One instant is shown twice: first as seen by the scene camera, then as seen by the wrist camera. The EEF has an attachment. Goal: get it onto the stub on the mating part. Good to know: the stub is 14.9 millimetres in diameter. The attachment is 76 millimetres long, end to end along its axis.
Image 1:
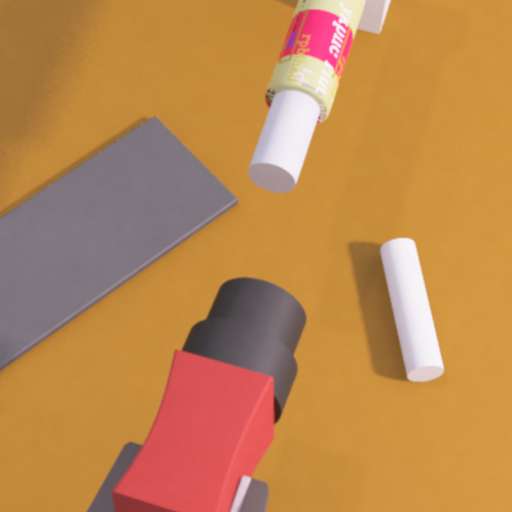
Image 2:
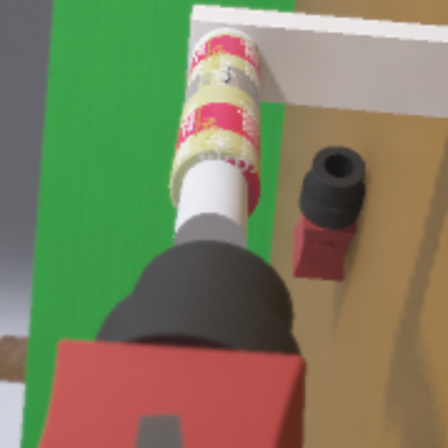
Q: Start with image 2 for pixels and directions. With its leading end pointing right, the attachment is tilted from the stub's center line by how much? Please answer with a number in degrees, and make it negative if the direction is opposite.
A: 5.3

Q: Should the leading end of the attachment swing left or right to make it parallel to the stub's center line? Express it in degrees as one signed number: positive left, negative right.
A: 5.3

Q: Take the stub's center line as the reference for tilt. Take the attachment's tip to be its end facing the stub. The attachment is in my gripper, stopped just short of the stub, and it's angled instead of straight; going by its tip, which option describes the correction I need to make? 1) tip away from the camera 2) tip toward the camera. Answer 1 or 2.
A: 1

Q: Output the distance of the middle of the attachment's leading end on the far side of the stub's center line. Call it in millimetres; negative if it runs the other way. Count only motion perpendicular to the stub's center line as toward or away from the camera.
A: -9.2

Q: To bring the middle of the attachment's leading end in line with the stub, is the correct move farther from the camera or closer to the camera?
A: Farther

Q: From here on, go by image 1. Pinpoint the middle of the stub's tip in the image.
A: [271, 177]

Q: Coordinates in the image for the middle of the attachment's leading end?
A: [262, 306]

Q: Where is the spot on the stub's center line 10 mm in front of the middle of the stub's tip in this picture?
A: [262, 204]

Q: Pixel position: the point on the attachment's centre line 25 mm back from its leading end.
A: [233, 376]

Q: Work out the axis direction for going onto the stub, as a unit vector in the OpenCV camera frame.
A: [0.30, -0.83, 0.47]

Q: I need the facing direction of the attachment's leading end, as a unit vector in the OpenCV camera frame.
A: [0.35, -0.76, 0.54]

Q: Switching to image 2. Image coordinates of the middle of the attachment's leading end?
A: [212, 310]

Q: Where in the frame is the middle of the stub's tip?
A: [209, 245]

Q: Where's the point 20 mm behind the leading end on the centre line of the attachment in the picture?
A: [194, 382]

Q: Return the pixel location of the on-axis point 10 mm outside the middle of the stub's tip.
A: [207, 268]

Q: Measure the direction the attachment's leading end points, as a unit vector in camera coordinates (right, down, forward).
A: [0.15, -0.48, 0.87]

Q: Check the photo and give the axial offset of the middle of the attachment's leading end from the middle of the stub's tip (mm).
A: 42.1

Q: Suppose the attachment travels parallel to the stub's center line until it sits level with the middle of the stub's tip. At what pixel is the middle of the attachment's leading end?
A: [220, 205]

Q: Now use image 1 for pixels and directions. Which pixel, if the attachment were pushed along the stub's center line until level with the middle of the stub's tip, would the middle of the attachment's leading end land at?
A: [301, 188]
